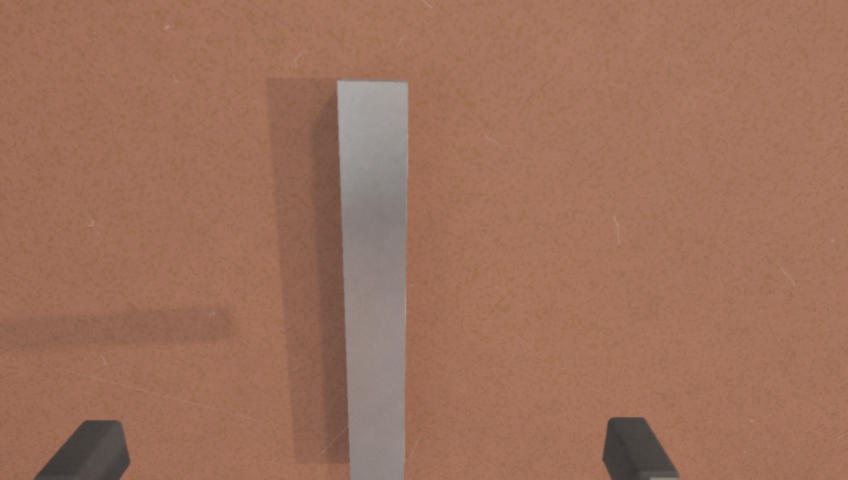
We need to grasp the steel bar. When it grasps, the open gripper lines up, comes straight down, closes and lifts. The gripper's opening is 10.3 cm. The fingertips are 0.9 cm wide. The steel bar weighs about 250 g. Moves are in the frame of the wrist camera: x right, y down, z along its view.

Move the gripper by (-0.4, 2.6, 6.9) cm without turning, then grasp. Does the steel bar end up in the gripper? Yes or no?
Yes
